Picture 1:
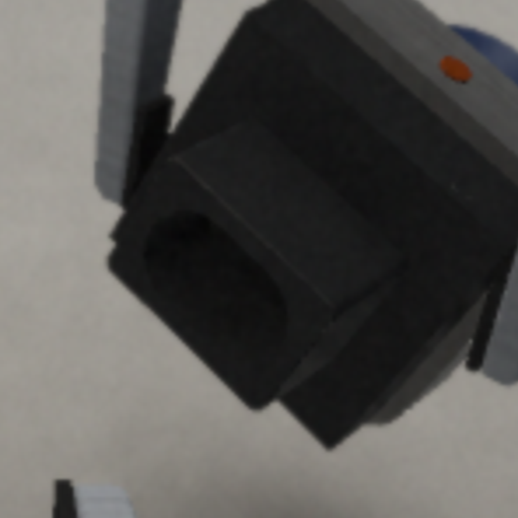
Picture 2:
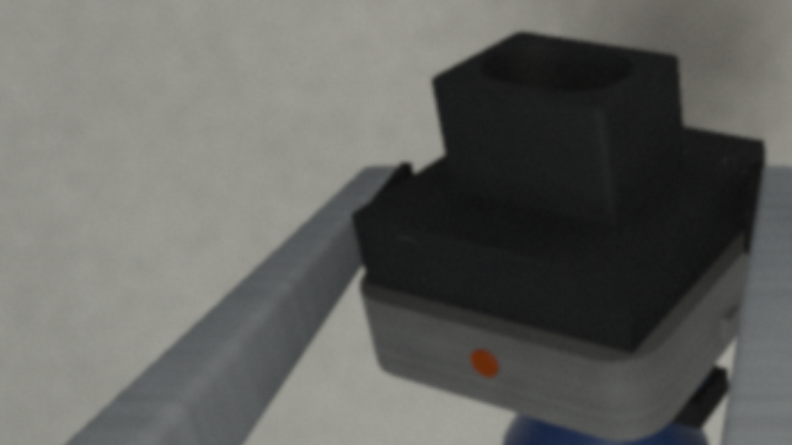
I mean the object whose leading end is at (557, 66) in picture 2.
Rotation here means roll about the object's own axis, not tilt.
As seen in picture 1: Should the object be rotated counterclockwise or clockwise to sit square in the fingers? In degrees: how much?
counterclockwise, 21 deg
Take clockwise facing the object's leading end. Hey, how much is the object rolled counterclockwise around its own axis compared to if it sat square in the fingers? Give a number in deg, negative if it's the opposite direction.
-21
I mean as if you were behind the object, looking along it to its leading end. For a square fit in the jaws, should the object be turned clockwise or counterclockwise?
clockwise
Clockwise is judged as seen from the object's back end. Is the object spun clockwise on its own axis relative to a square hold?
no
